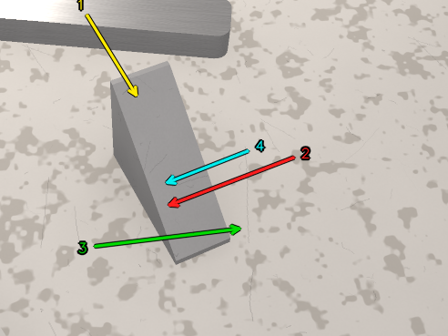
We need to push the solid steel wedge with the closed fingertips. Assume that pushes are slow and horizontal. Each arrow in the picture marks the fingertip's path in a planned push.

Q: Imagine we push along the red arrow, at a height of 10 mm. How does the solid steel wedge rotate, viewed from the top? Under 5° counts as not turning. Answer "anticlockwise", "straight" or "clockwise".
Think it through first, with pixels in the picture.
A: The push goes from [293, 157] to [169, 204].
In the picture, it goes mostly left.
The center of mass is at [161, 158]. Projected to the push's height, it's at [161, 166].
The push's line passes below the center of mass.
Pushing left, below the center of mass, turns it clockwise.
Answer: clockwise
